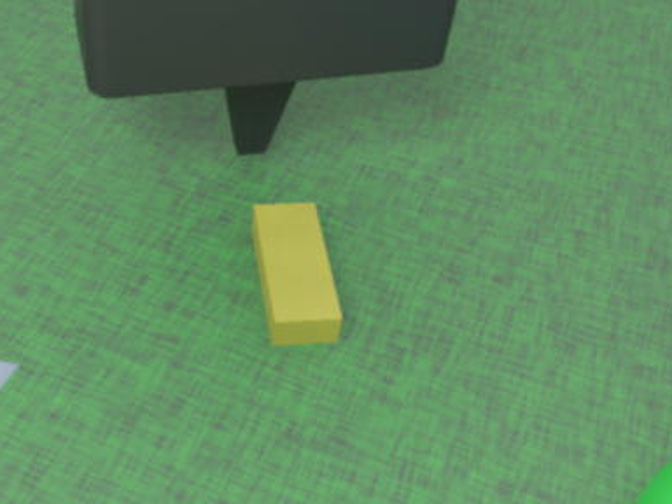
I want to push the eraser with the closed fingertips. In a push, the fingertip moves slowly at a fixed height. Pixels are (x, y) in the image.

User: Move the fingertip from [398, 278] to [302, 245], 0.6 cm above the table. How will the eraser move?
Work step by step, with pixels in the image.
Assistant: In the image, it goes mostly left.
The center of mass is at [294, 270].
The push's line passes above the center of mass.
Pushing left, above the center of mass, turns it counterclockwise.
Answer: It slides, and turns counterclockwise by about 25° (seen from above).
